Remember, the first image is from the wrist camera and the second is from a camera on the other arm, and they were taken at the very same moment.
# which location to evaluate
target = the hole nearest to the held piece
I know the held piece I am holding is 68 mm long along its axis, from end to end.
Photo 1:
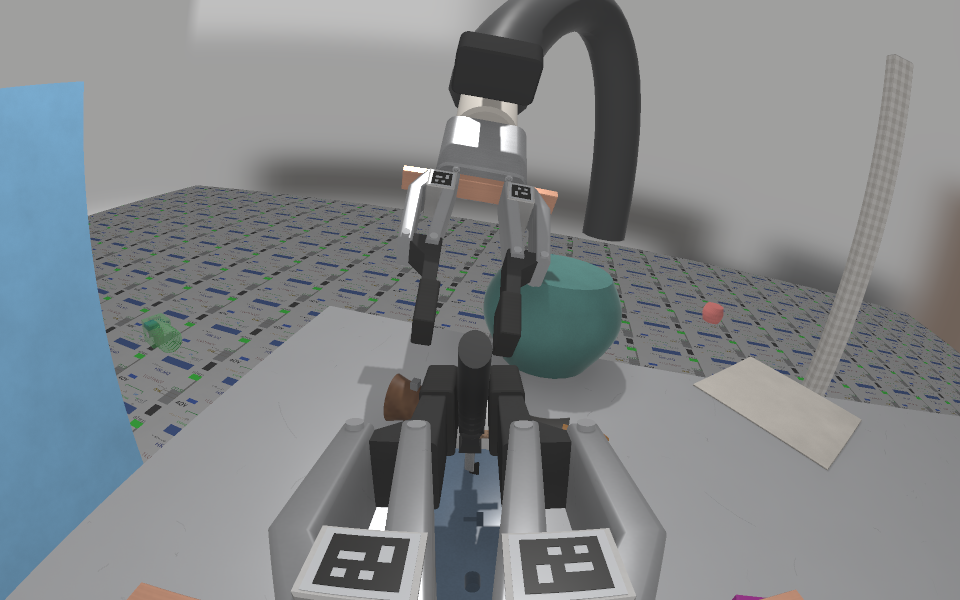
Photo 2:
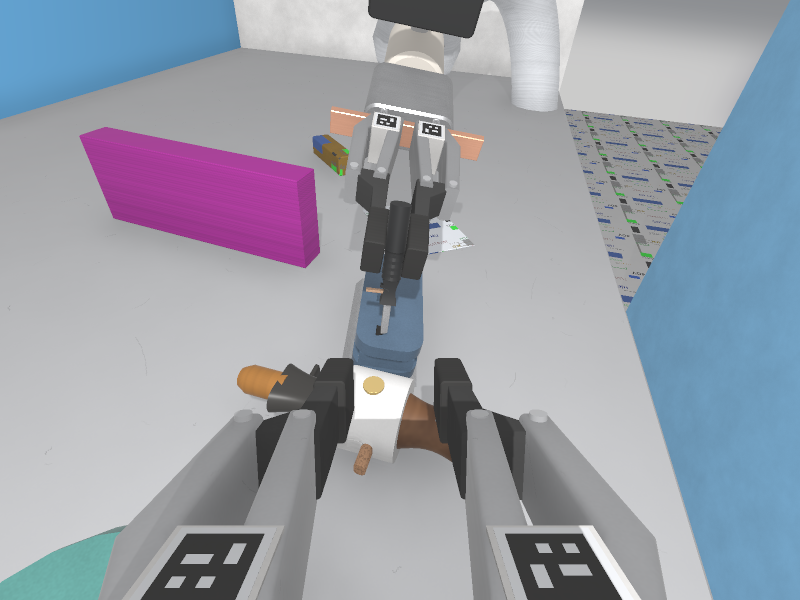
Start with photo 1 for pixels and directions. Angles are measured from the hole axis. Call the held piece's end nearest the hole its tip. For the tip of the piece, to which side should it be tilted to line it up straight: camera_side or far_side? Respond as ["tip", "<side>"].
["tip", "camera_side"]

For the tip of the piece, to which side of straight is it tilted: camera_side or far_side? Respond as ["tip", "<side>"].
["tip", "far_side"]

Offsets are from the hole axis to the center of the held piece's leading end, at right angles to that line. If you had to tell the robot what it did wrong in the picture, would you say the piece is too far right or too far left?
I'd say it's too far left.

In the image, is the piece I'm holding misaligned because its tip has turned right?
No

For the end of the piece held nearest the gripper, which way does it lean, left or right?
right

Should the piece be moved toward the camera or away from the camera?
toward the camera

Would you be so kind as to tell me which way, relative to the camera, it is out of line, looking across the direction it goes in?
Away from the camera

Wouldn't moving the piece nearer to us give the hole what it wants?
Yes
